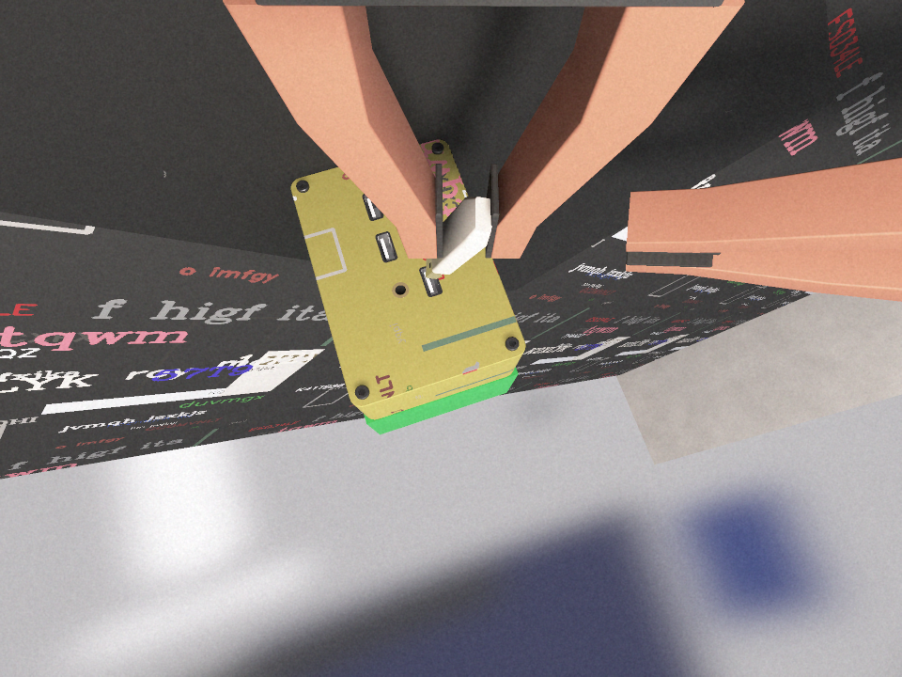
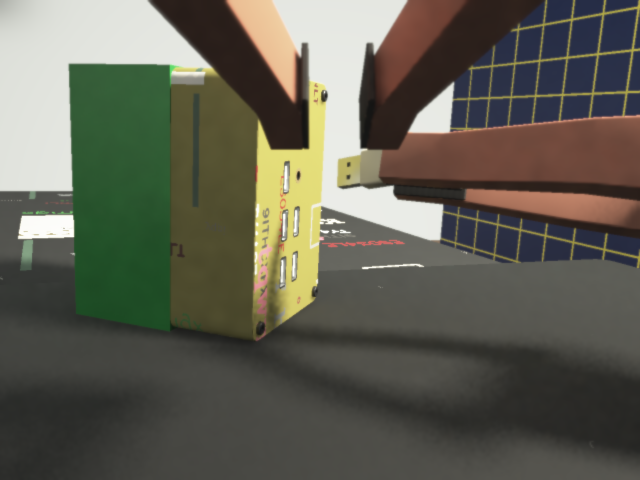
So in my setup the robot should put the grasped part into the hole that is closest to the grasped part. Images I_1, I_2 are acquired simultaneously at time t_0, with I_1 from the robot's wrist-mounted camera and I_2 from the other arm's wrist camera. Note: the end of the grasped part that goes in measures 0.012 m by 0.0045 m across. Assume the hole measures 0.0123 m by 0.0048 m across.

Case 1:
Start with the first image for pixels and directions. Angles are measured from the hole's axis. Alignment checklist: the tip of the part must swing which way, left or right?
right
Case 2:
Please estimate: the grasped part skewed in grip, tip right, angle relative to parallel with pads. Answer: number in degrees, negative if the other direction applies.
-19
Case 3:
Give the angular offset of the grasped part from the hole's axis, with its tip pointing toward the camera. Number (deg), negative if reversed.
-9
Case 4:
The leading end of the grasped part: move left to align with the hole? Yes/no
yes
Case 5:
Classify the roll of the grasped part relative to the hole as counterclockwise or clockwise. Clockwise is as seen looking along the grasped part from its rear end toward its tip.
clockwise
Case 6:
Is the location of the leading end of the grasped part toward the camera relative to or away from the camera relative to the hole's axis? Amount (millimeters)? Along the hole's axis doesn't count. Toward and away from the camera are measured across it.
2.9 mm toward
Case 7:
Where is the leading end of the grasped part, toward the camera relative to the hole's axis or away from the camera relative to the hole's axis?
toward
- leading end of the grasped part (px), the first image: [431, 263]
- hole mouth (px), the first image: [430, 280]
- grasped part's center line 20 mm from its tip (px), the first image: [449, 246]
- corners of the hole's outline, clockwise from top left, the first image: [420, 269], [431, 266], [440, 292], [429, 295]
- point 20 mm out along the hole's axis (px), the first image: [429, 260]
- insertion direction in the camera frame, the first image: [-0.01, 0.28, 0.96]
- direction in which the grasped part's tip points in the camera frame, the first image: [-0.33, 0.14, 0.93]
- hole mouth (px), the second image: [286, 177]
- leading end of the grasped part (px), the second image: [340, 174]
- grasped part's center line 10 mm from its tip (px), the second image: [360, 170]
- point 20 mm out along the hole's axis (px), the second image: [330, 180]
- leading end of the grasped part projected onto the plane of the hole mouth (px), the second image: [286, 170]
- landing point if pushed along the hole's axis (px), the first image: [433, 287]
